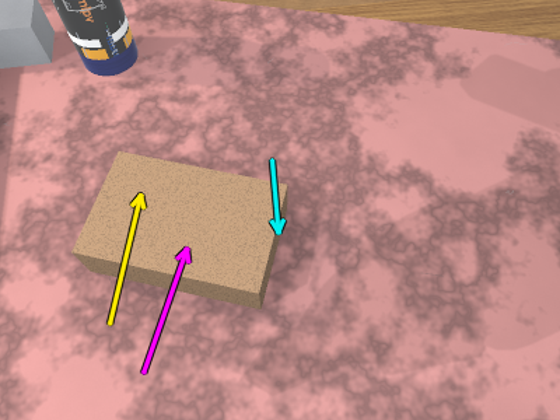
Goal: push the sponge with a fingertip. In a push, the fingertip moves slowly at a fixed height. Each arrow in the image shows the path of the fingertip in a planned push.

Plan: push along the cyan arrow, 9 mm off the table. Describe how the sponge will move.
It slides, and turns clockwise by about 25° (seen from above).

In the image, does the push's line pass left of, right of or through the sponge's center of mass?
Right of it

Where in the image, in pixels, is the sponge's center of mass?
[188, 228]

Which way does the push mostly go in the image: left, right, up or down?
down

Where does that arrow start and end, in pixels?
From [272, 160] to [278, 232]
